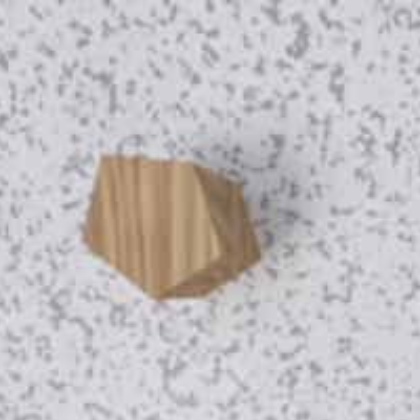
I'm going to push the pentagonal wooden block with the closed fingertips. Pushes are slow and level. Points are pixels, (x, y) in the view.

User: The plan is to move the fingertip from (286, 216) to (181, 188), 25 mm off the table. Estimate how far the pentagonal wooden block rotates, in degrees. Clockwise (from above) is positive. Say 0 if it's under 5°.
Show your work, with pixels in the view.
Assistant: In the view, it goes mostly left.
The center of mass is at (179, 229). Projected to the push's height, it's at (175, 228).
The push's line passes above the center of mass.
Pushing left, above the center of mass, turns it counterclockwise.
Answer: -24
